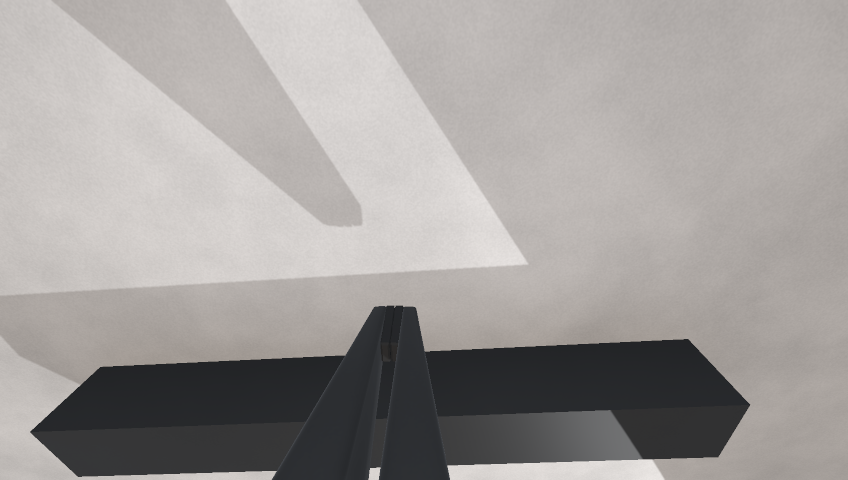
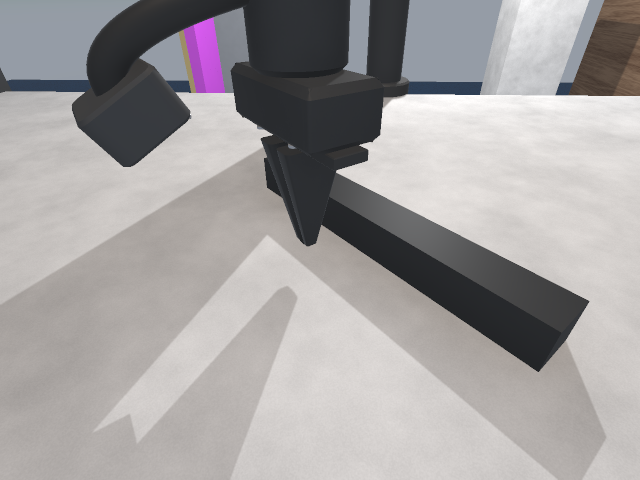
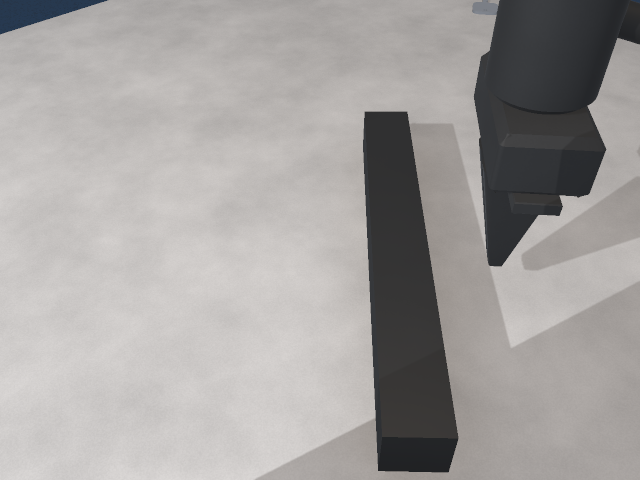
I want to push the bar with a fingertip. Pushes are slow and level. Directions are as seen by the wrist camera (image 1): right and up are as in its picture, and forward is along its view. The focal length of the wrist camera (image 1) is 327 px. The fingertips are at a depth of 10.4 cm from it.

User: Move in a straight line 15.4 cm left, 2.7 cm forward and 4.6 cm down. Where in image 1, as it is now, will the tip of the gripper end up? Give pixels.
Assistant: [15, 412]

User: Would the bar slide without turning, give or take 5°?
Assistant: Yes

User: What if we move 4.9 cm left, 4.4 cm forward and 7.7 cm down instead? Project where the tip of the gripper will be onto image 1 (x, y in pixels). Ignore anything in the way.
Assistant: [295, 462]

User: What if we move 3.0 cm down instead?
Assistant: [395, 408]

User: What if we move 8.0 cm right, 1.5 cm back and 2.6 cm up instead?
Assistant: [683, 228]
